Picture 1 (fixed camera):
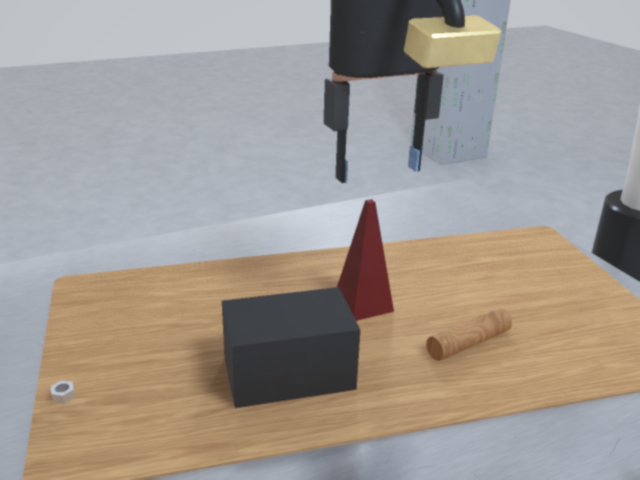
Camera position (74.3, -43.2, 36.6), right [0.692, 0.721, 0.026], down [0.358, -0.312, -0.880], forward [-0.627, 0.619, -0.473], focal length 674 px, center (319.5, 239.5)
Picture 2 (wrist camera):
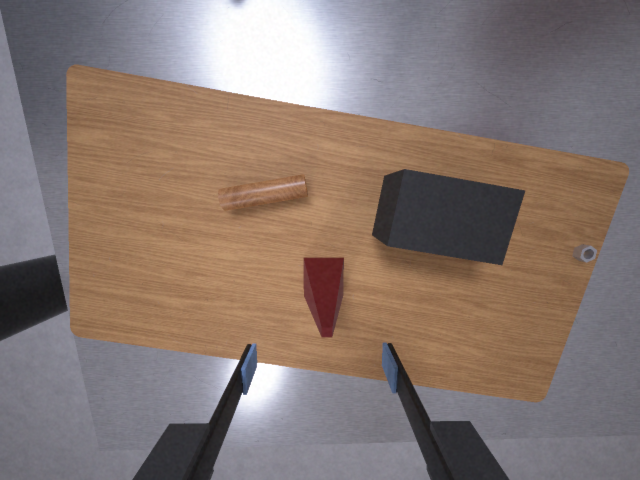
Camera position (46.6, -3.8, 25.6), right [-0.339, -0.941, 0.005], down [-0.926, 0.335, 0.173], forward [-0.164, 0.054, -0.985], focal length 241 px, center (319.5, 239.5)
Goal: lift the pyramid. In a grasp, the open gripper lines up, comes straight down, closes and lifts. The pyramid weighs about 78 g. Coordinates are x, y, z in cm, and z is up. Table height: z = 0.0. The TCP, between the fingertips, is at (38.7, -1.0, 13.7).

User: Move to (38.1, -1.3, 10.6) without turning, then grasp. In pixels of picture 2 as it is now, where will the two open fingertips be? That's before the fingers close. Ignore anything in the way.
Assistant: (276, 330) and (376, 330)

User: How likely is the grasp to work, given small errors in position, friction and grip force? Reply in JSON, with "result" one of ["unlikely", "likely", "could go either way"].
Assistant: {"result": "likely"}

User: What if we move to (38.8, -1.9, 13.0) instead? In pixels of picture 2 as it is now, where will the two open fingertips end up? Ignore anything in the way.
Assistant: (273, 339) and (392, 338)

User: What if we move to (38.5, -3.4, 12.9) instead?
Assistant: (300, 334) and (419, 334)

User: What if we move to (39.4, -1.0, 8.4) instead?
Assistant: (271, 301) and (361, 300)

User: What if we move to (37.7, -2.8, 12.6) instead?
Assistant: (297, 346) and (411, 345)
